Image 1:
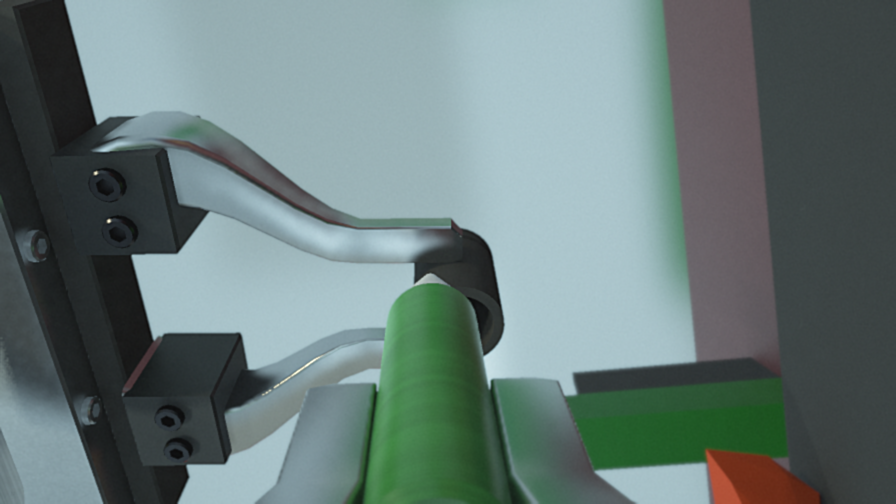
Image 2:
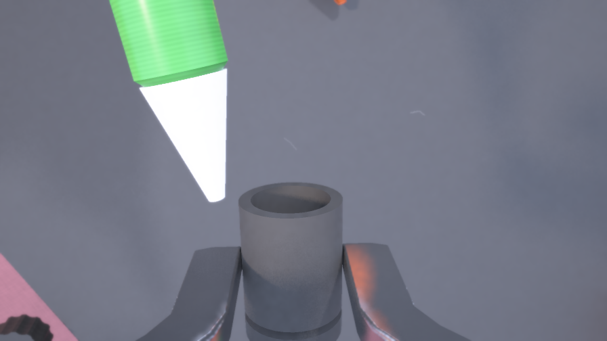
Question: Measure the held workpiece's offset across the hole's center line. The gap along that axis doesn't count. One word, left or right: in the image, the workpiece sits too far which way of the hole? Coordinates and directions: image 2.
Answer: left
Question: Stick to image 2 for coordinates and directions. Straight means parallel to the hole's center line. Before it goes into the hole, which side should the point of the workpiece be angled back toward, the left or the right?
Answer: It should be angled back toward the left.
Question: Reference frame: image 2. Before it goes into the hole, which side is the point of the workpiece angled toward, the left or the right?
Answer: It's angled toward the right.
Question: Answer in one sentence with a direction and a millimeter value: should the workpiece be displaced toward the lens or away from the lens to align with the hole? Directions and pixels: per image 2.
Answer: It should be displaced 3.7 mm away from the lens.
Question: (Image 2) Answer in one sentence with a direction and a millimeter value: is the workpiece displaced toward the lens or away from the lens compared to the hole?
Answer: It is displaced 3.7 mm toward the lens.
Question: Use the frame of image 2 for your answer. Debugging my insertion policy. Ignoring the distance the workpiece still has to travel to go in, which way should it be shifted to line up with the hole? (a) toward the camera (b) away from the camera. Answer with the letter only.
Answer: b
